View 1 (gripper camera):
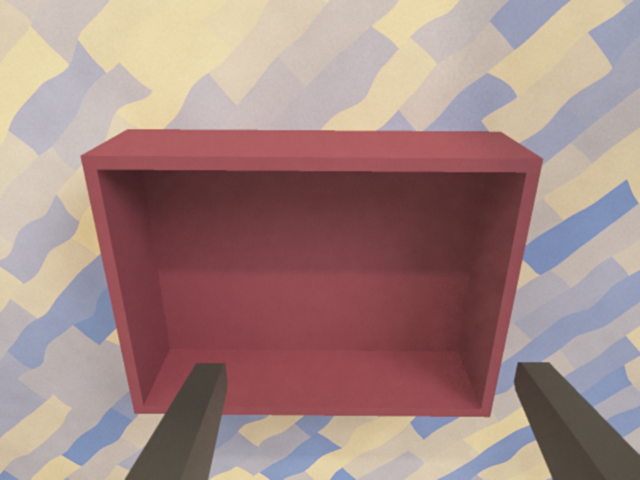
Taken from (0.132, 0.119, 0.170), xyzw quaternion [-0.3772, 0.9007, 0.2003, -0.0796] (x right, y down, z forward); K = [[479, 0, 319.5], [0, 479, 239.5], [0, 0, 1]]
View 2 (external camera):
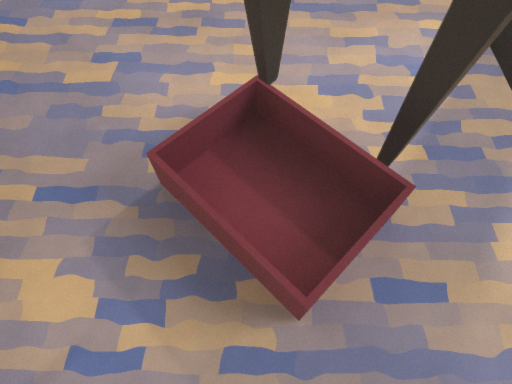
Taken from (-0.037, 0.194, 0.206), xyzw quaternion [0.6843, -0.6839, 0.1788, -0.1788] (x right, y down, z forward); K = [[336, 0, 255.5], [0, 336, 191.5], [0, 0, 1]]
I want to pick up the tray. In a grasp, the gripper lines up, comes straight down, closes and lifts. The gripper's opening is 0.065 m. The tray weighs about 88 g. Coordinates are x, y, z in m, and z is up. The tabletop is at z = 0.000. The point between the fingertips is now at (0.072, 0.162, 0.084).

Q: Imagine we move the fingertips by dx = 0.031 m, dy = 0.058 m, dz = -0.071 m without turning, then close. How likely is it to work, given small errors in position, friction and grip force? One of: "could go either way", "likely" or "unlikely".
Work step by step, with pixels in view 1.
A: Open fingertips: (98, 284) and (269, 283)
Their height above the table: 0.013 m
Way in: clear.
The fingers overlap it by 0.023 m from their tips.
Width at the pads: 0.003 m
Once gripped, the pads press on it head-on.
Weight: about 88 g
Center of mass: (313, 268), 0.064 m horizontally from the middle of where it's gripped
The pads can hold that.
Answer: likely

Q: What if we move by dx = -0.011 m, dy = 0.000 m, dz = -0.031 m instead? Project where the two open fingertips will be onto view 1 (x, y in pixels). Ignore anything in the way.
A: (275, 322) and (499, 321)

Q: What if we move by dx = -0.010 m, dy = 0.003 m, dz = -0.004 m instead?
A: (253, 392) and (524, 391)

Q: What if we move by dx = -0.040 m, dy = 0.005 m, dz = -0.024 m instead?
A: (333, 403) and (551, 402)
